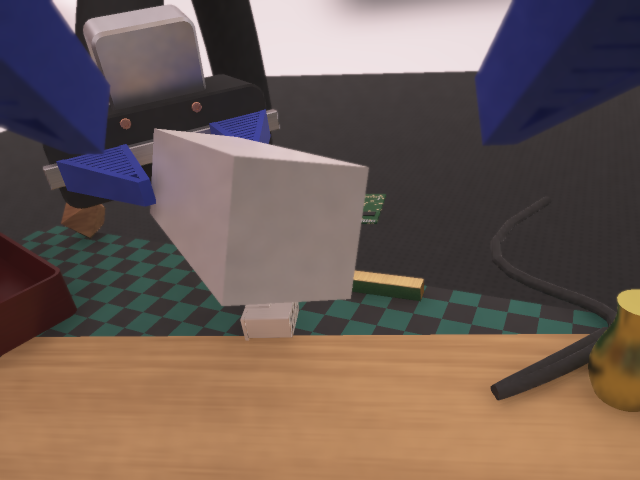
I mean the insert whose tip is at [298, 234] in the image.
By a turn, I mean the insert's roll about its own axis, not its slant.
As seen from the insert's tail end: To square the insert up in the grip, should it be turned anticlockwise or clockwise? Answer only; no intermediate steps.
clockwise

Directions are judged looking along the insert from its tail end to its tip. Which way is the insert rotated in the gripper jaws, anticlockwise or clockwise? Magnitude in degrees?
anticlockwise, 19.7°

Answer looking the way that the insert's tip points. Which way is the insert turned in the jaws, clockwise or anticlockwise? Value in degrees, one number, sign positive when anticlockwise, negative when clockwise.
19.7

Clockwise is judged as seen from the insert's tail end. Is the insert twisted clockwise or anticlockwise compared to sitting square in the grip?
anticlockwise
